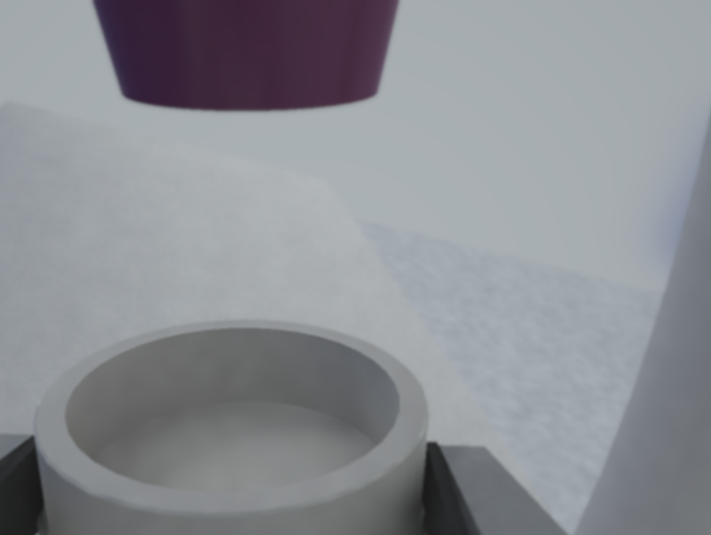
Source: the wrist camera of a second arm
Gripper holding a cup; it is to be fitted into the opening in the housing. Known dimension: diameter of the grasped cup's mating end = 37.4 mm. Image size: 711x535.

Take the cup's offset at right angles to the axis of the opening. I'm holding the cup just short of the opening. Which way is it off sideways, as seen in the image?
Right.
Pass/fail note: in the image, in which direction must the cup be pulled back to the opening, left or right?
Left
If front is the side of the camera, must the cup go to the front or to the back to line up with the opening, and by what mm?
To the front, 12.2 mm.
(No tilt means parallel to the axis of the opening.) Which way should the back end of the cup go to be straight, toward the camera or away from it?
Away from the camera, by 3°.
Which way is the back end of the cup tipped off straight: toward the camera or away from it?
The back end is tipped toward the camera.
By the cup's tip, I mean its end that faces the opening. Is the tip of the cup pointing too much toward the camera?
No
